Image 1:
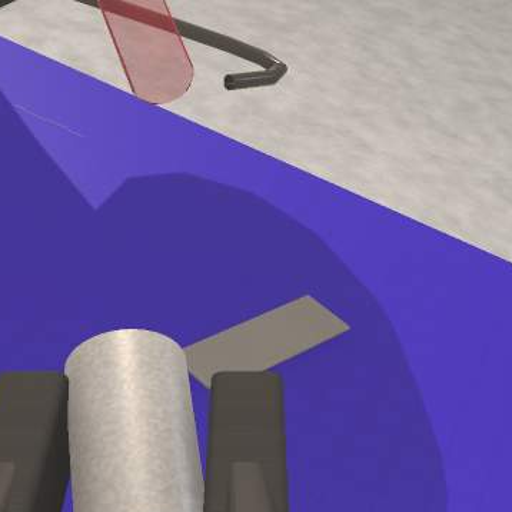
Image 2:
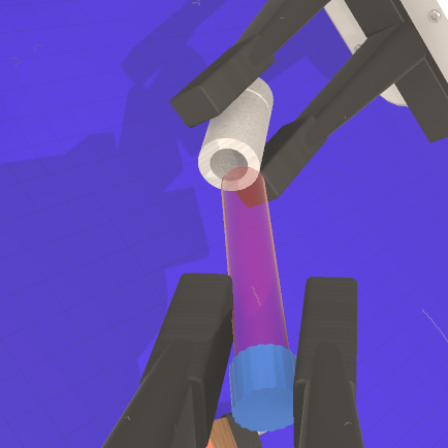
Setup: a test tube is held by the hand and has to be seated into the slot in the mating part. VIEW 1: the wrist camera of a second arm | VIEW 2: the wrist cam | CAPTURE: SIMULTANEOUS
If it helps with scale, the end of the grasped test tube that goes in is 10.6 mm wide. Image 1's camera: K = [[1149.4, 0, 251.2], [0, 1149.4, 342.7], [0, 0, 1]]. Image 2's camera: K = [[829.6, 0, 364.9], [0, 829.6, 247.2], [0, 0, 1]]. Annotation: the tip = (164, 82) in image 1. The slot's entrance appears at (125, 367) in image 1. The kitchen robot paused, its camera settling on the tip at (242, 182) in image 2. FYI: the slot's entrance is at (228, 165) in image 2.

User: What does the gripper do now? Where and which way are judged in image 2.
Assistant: Swing the test tube's rear end 12 deg to the left and 2 deg nearer to the camera, pivoting on its tip. Move the test tube 5 mm to the left and 22 mm further from the camera. Then guide it straight in.
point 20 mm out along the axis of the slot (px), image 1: (115, 269)
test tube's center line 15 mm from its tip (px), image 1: (138, 19)
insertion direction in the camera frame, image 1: [0.15, 0.78, -0.61]
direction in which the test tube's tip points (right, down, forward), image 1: [0.32, 0.81, -0.49]
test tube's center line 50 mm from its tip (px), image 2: (260, 334)
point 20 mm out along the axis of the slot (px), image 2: (219, 202)
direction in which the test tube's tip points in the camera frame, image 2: [-0.18, -0.66, 0.73]
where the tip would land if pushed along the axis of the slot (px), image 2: (260, 104)
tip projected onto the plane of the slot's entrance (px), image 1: (194, 273)

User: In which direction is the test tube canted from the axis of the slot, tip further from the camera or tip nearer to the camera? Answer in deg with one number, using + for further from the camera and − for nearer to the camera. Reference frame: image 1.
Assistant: 6

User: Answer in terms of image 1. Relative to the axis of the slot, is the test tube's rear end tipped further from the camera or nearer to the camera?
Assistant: nearer
